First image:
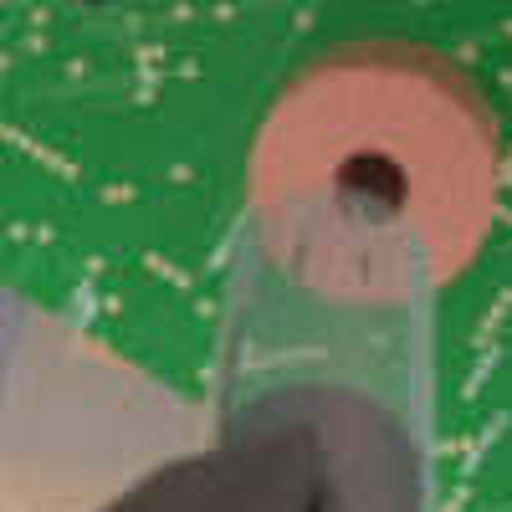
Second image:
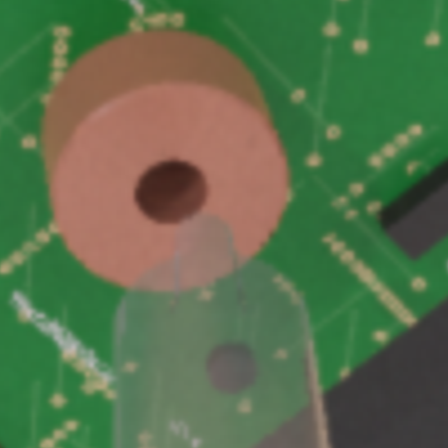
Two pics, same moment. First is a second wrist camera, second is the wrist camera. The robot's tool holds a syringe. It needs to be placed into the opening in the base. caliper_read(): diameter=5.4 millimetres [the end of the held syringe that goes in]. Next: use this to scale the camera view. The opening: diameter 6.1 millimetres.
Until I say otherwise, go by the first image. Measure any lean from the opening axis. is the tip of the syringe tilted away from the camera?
no
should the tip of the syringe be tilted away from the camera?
yes
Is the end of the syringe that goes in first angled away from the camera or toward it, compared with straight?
toward
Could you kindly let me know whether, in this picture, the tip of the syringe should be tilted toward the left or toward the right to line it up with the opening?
The tip should be tilted toward the right.
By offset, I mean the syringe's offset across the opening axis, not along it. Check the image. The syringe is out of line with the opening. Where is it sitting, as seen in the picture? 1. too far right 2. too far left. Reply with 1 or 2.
2
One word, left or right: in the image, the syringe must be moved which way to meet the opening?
right
